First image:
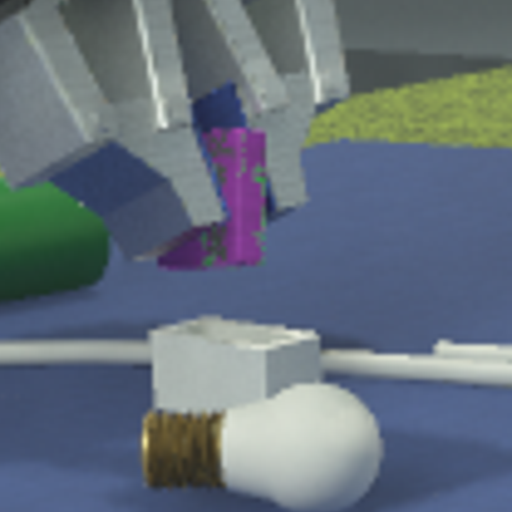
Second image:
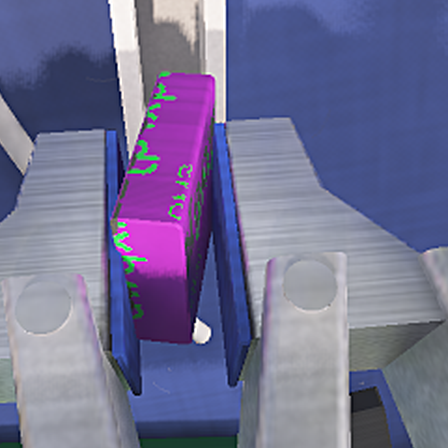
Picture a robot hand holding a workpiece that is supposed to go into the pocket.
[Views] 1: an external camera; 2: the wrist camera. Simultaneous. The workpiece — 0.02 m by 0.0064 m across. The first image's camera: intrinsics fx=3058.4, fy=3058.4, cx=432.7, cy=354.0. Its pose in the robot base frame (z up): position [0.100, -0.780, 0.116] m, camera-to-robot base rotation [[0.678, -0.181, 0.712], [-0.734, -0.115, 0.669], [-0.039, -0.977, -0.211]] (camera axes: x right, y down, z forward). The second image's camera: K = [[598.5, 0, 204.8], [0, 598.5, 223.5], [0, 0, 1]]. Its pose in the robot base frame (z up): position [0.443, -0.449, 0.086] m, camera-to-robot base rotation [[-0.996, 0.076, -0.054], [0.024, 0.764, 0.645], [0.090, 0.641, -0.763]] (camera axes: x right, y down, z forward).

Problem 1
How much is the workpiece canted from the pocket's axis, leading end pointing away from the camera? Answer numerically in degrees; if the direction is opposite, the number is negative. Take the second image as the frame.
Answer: -8
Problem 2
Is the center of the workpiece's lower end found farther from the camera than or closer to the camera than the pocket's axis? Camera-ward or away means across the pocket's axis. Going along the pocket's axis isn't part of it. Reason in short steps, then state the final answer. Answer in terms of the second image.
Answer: The second image: leading end at [190, 142], pocket at [172, 75]
The first image: leading end at [210, 267], pocket at [234, 332]
Let g be the gap along the axis, d the offset away from the second image's camera, and s the offset to the right in the second image
s ≈ 1.2 mm
In the second image it looks 8.1 mm out along the axis: 0.44 g + 0.9 d - 0.02 s = 8.1
In the first image it looks 11.2 mm out along the axis: 0.98 g + 0.14 d - 0.15 s = 11.2
Solving: g = 11.1 mm, d = 3.6 mm
=> Farther
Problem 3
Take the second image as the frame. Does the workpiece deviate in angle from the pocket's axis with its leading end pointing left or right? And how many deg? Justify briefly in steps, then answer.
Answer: Leading end at [190, 142]
20 mm back along its center line: [159, 273]
If it were straight, that would be at [205, 253]
The difference has a component of 48.6 px left
At about 10.23 px/mm, that's 48.6 / 10.23 = 4.8 mm
Its back end leans asin(4.8 / 20) = 14° that way, so its leading end points right
=> 14° right
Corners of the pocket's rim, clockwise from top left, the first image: [169, 330], [207, 321], [300, 335], [262, 345]
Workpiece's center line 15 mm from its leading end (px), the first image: [211, 177]
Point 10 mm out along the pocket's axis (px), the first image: [231, 274]
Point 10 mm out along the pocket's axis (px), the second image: [176, 113]
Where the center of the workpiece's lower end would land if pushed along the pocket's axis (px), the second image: [184, 98]
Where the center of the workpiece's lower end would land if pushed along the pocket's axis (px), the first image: [214, 332]
